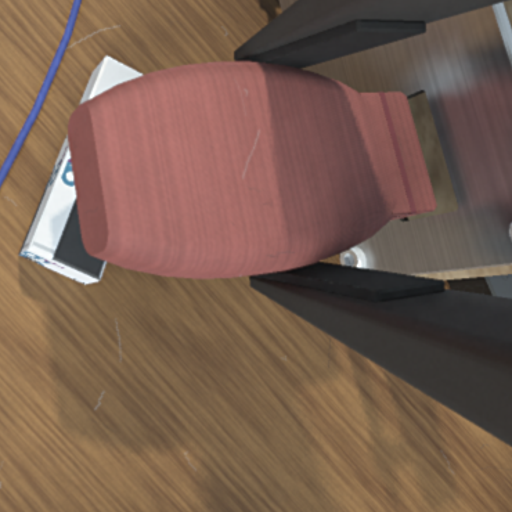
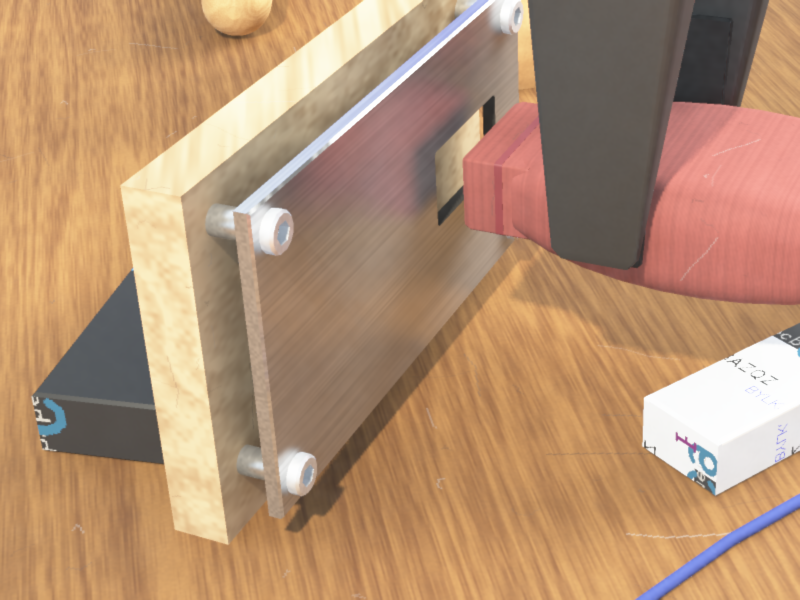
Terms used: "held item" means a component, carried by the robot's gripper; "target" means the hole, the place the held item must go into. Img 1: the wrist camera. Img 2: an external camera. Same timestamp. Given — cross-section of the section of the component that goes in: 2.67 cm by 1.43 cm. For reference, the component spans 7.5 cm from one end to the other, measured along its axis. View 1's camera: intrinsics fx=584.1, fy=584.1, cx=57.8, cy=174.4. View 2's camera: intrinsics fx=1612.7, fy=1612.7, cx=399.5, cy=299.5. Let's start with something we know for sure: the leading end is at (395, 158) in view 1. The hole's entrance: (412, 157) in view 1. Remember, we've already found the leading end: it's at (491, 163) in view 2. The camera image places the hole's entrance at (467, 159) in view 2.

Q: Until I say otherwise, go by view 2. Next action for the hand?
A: It's lined up and straight, so guide it straight in.
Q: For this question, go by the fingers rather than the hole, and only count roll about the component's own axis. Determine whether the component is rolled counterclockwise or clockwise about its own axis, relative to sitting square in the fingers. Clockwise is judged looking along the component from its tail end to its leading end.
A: counterclockwise
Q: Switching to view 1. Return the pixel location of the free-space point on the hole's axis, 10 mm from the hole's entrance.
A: (377, 159)
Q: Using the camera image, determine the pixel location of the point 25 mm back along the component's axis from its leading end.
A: (305, 164)
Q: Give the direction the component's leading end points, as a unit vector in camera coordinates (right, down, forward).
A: [0.95, -0.06, 0.31]
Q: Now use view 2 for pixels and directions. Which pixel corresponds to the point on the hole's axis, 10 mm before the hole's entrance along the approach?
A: (516, 167)
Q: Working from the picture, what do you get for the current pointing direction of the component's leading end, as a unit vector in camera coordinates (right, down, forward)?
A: [-0.90, -0.18, 0.40]
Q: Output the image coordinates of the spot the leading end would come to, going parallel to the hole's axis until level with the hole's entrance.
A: (467, 159)
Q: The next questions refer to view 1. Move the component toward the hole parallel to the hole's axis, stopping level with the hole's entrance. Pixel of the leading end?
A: (412, 157)
